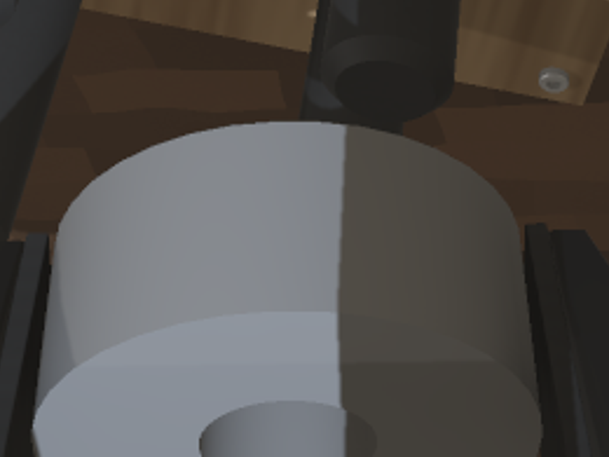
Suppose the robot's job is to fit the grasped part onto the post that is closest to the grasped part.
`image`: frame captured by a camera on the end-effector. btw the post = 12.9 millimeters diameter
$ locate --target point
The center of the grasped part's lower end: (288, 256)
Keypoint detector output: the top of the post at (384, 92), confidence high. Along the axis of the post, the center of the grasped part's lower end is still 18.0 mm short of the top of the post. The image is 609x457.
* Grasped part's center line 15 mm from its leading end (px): (288, 434)
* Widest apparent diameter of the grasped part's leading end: 463 px
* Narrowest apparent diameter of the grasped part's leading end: 254 px
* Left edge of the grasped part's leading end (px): (55, 251)
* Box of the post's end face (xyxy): [334, 60, 435, 122]
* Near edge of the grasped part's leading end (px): (304, 118)
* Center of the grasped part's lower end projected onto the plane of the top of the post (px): (316, 80)
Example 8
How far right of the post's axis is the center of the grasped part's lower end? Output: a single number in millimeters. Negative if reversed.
-7
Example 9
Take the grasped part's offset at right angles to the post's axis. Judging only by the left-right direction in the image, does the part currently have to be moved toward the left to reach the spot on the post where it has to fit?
No
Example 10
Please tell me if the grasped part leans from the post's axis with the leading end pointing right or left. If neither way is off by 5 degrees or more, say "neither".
Left
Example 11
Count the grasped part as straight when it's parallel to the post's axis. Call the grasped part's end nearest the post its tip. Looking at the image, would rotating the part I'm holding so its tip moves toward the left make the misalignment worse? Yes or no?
Yes
